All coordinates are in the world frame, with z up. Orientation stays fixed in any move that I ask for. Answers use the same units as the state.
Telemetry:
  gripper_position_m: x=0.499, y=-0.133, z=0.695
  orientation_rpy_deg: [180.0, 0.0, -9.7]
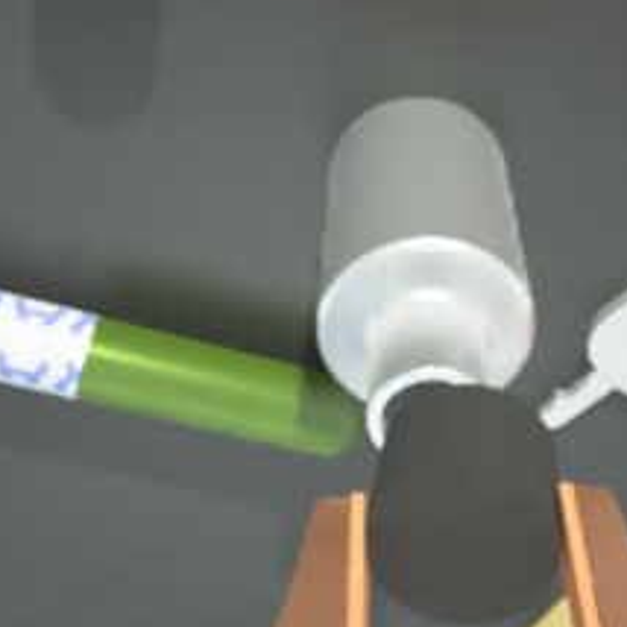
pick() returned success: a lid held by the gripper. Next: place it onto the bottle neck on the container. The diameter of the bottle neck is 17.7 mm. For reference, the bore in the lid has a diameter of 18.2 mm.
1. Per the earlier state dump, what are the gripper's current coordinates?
x=0.499, y=-0.133, z=0.695
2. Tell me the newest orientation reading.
[180.0, 0.0, -9.7]
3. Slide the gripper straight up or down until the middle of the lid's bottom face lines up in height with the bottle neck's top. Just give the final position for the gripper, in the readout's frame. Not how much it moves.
x=0.499, y=-0.133, z=0.680
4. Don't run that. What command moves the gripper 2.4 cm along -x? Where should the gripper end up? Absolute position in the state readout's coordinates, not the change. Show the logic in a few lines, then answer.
Now at x=0.499, y=-0.133, z=0.695
Move by x=-0.024, y=0.000, z=0.000
x: 0.499 - 0.024 = 0.475
y: -0.133 + 0.000 = -0.133
z: 0.695 + 0.000 = 0.695
=> x=0.475, y=-0.133, z=0.695
